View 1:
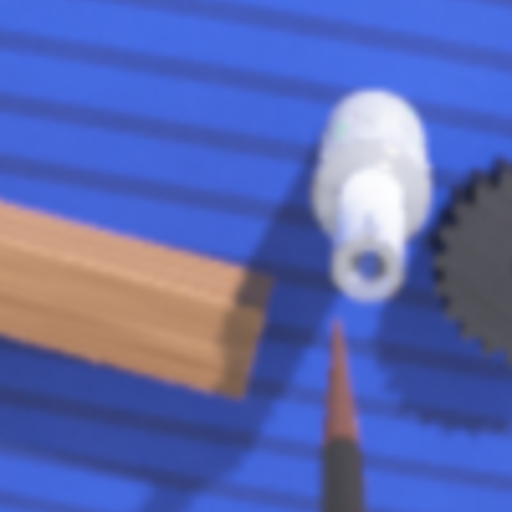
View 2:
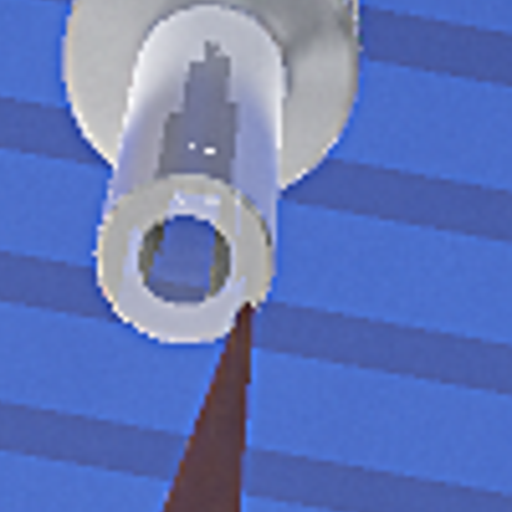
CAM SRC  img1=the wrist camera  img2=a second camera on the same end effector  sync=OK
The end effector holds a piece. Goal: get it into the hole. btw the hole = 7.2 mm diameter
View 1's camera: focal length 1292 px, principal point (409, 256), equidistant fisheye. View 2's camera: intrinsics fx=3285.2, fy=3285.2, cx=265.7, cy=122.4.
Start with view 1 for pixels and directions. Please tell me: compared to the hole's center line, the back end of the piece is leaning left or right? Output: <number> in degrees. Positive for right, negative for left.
+3
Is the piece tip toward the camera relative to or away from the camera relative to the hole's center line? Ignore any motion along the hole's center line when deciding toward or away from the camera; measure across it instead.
Away
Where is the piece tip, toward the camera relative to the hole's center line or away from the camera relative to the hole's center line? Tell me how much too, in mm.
3.7 mm away
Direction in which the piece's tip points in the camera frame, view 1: [-0.06, -0.30, 0.95]
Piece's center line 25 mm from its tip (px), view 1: (338, 376)
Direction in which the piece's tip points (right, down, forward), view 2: [0.06, -0.26, 0.96]
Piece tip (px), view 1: (336, 321)
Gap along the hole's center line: 21.1 mm
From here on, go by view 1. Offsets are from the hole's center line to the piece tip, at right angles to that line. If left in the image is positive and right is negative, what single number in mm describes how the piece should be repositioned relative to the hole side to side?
-4.9 mm
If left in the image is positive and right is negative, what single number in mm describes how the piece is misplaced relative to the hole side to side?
+4.9 mm
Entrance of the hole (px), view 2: (184, 260)
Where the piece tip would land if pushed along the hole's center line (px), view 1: (340, 285)
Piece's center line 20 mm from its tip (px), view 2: (225, 407)
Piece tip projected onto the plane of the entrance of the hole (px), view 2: (253, 219)
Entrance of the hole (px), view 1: (367, 268)
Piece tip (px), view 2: (246, 310)
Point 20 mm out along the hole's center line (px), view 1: (366, 301)
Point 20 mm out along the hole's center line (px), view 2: (172, 349)
